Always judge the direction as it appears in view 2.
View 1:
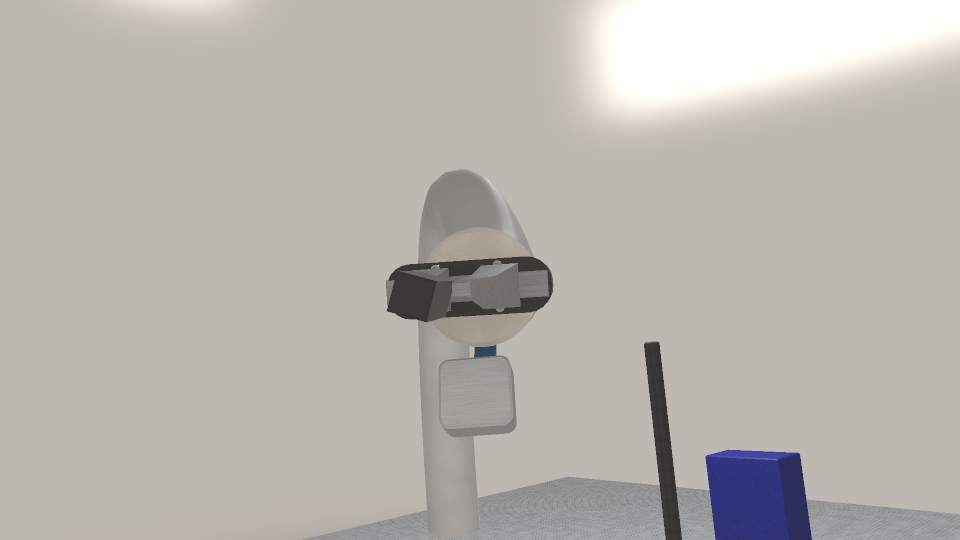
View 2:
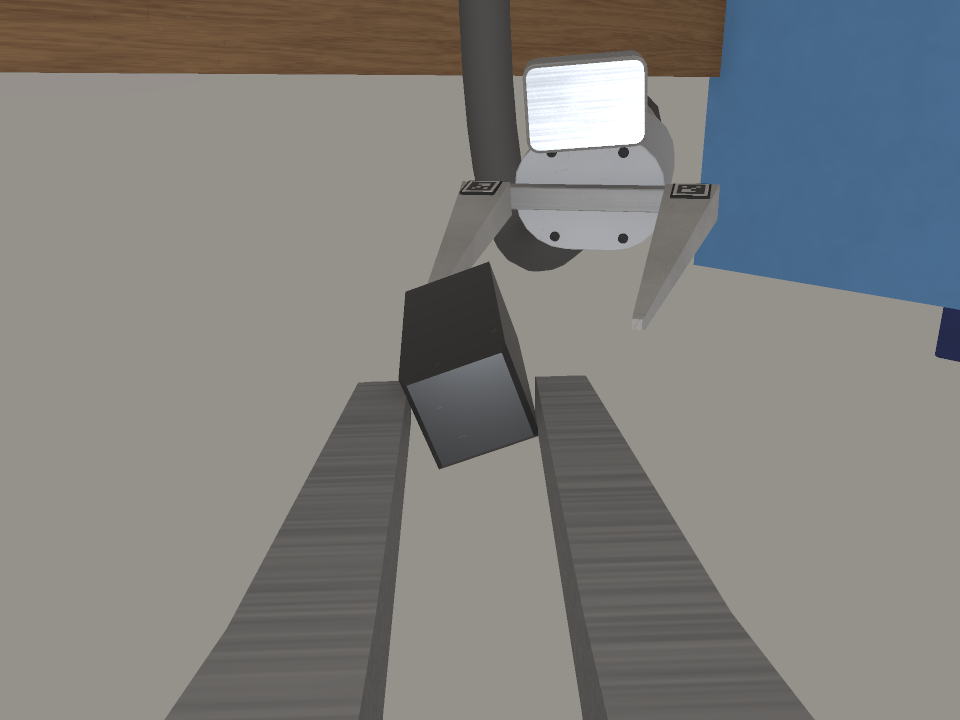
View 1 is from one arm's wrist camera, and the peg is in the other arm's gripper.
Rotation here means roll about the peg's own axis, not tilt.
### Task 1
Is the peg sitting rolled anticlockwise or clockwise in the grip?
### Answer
anticlockwise

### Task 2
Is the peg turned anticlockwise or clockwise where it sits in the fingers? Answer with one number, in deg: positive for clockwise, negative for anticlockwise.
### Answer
-18
